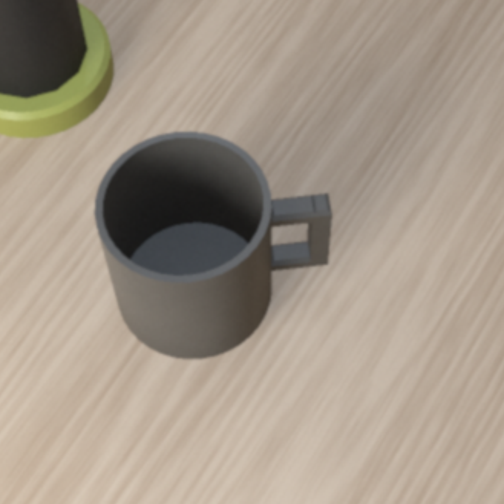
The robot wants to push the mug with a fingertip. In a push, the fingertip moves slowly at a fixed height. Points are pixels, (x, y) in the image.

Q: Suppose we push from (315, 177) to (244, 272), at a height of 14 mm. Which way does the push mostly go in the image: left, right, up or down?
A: down

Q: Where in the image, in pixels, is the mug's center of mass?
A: (202, 253)

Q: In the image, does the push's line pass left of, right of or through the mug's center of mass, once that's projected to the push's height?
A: Right of it

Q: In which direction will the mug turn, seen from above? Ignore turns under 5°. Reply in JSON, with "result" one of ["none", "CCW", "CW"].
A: {"result": "CW"}
